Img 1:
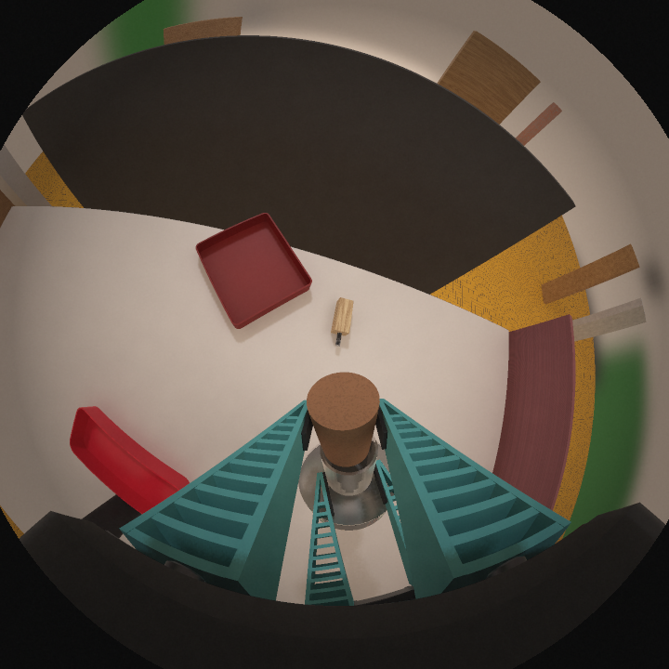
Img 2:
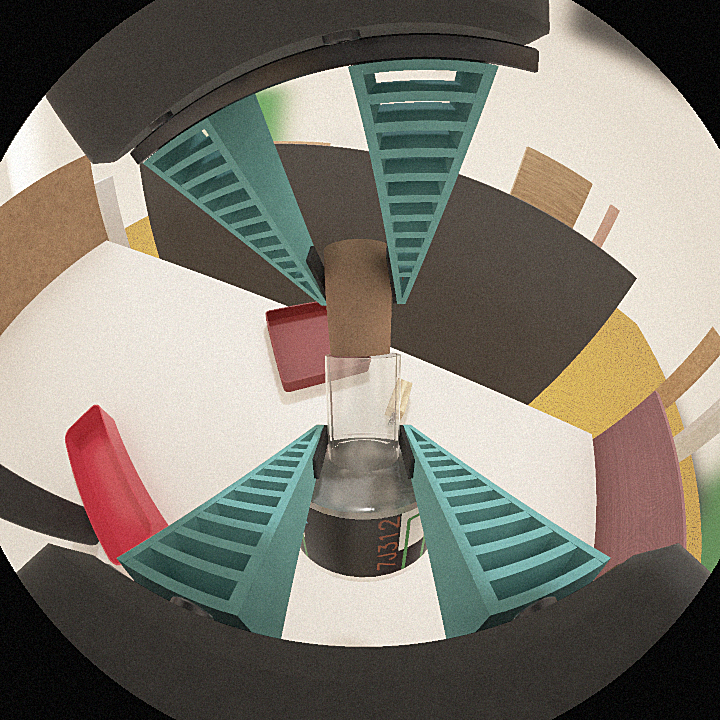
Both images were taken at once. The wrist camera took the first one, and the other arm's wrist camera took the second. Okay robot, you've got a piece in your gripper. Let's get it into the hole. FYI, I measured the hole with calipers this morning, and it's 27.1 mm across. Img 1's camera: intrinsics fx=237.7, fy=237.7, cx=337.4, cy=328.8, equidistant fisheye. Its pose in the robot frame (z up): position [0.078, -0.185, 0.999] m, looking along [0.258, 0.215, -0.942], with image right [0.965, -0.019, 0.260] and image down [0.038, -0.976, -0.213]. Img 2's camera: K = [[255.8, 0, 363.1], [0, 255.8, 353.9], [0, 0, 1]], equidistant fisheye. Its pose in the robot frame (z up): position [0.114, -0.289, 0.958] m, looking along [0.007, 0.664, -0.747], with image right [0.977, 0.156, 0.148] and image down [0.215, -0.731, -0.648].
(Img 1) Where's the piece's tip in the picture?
(346, 446)
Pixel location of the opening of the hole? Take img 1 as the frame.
(349, 448)
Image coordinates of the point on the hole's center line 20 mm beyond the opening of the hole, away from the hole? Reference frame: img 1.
(348, 430)
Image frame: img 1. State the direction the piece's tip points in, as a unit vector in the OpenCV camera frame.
[0.06, 0.80, 0.59]
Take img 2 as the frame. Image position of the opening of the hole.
(362, 354)
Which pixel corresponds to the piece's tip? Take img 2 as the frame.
(360, 353)
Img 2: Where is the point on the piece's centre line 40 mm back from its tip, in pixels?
(357, 256)
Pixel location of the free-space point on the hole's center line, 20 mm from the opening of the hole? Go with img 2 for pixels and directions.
(362, 304)
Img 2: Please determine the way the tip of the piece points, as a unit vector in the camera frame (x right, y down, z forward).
[0.03, 0.99, 0.10]
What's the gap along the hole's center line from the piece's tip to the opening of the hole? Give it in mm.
0 mm
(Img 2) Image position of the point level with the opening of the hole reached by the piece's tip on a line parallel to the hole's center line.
(360, 354)
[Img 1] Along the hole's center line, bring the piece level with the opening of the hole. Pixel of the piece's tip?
(346, 446)
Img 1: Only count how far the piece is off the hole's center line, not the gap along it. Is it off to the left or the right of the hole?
left
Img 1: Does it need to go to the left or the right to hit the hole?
right
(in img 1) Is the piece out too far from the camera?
Yes
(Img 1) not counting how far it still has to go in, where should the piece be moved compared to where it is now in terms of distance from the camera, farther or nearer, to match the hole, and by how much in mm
nearer, 1 mm
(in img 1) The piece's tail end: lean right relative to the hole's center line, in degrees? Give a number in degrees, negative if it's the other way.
-1
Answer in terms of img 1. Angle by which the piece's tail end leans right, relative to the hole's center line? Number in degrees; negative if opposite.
-1
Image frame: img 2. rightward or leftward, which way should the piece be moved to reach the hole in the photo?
rightward
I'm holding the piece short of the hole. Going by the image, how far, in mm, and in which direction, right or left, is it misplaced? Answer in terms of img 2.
1 mm, left
